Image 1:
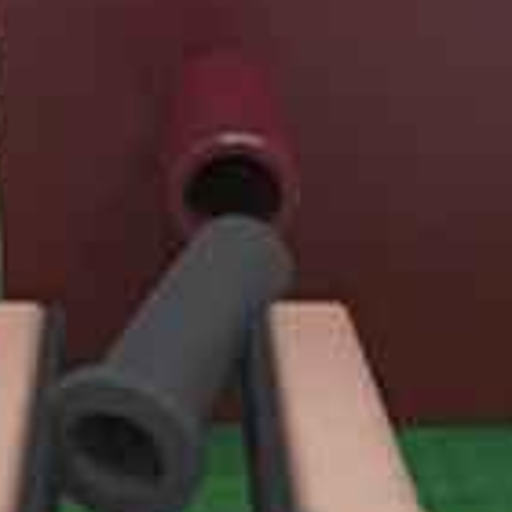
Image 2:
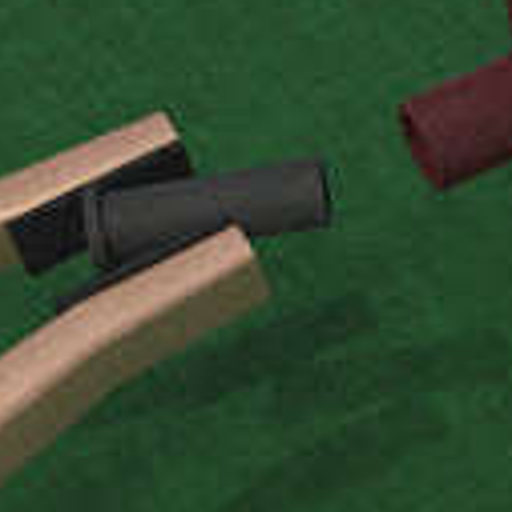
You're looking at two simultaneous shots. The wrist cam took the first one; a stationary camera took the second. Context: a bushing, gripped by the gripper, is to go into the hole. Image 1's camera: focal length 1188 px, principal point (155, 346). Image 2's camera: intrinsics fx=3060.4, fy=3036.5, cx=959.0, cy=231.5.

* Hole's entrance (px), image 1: (232, 199)
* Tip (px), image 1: (240, 263)
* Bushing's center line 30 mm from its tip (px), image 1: (129, 433)
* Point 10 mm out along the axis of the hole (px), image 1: (238, 240)
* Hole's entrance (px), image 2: (419, 148)
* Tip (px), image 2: (325, 190)
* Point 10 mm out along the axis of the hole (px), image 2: (356, 176)
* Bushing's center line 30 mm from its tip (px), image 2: (115, 228)
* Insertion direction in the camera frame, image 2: [0.84, -0.42, 0.34]
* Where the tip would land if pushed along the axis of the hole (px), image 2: (419, 148)
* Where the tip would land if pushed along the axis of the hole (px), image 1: (232, 199)

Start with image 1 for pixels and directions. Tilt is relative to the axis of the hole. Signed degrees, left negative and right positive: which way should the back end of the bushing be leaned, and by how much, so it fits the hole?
+20.5°

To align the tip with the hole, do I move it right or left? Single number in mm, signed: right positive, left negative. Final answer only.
0.0

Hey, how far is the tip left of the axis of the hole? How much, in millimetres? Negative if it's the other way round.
0.0

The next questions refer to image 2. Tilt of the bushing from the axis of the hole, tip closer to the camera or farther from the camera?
Closer

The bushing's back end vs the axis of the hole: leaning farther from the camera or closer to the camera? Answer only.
Farther

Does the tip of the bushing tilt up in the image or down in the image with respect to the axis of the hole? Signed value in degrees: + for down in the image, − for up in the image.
14.6

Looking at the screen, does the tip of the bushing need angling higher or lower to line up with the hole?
Higher
